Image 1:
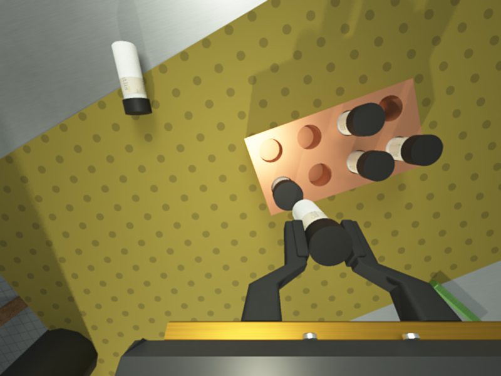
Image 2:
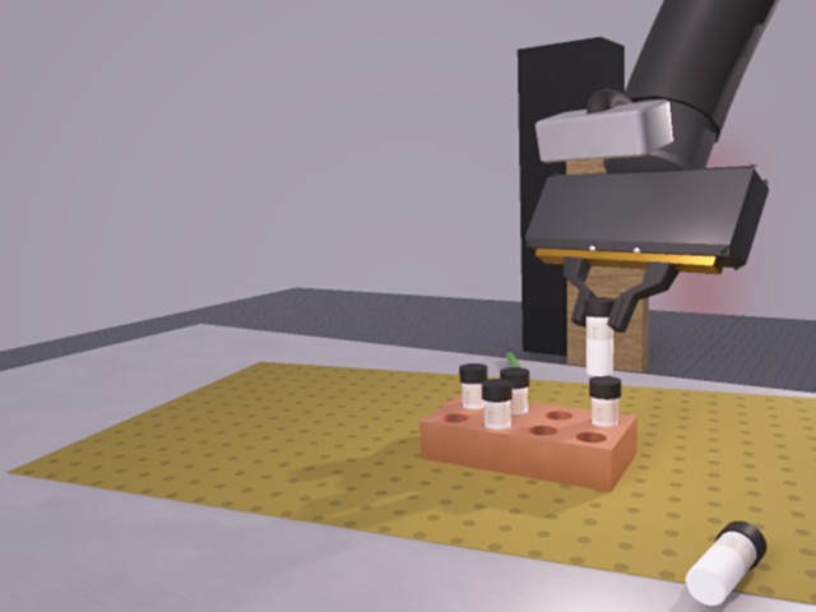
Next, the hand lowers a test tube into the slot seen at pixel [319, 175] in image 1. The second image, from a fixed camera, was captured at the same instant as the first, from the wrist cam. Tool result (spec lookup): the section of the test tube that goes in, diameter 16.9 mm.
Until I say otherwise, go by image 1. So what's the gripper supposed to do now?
Shift the test tube 18.1 mm right and 20.5 mm toward the top of the picture. Then push it straight in.
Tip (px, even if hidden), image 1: (304,211)
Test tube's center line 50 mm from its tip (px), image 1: (330,246)
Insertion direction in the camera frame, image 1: [0.01, -0.22, 0.97]
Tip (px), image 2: (599,373)
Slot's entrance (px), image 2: (558,415)
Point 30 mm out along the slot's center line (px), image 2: (558,372)
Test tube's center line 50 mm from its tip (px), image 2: (599,299)
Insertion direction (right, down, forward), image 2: [0.05, 0.98, 0.17]
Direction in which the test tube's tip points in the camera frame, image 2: [0.05, 0.98, 0.17]
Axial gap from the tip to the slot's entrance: 28.0 mm
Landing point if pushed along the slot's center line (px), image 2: (599,414)
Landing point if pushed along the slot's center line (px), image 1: (296,199)

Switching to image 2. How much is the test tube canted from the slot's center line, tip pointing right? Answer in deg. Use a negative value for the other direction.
0
